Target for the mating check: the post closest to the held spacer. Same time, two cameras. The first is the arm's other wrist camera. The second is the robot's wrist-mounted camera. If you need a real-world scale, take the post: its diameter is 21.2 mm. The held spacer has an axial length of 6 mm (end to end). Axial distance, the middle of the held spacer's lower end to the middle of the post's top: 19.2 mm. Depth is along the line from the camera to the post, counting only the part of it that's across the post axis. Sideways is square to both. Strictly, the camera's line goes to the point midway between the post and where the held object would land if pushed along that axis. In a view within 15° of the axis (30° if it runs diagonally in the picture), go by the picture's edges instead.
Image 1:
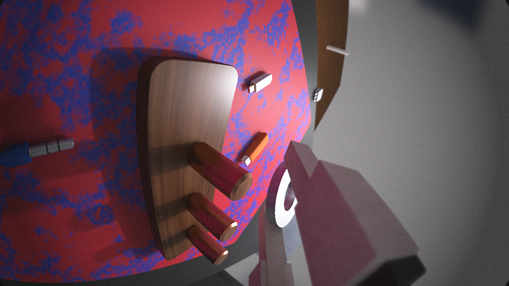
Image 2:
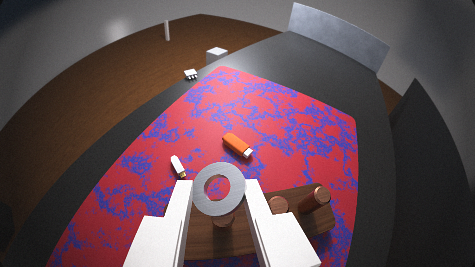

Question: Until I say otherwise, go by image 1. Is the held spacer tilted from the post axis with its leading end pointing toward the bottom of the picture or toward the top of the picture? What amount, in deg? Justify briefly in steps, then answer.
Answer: Leading end at (281, 192)
10 mm back along its center line: (296, 195)
If it were straight, that would be at (294, 200)
The difference has a component of 4.6 px toward the top of the picture
At about 1.56 px/mm, that's 4.6 / 1.56 = 2.9 mm
Its tail end leans asin(2.9 / 10) = 17° that way, so its leading end points toward the bottom of the picture
=> Down, 17°

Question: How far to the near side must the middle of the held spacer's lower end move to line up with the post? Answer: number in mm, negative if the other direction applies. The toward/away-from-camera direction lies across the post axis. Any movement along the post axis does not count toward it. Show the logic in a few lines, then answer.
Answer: Leading end at (281, 192), post at (243, 188)
Gap along the axis ≈ 19.2 mm
Pushed straight on, it lands at (258, 178)
Its miss has a component of 6.1 px to the far side
Scale that way ≈ 0.52 px/mm
Offset = 6.1 / 0.52 = 11.7 mm
=> +11.7

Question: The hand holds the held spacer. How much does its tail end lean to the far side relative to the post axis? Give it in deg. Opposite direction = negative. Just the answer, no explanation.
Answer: -13
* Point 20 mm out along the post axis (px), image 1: (269, 206)
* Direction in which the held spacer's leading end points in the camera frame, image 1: [-0.83, -0.08, 0.55]
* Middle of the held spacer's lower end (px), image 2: (219, 190)
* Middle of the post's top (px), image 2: (223, 215)
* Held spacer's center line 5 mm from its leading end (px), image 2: (217, 188)
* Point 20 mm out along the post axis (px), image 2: (223, 209)
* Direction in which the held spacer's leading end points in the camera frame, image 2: [0.28, 0.59, 0.76]
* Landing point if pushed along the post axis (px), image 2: (219, 197)

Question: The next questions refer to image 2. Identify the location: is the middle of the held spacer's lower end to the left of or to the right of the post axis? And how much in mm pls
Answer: Left, 3.6 mm

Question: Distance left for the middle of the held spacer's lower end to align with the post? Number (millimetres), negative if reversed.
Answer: -3.6
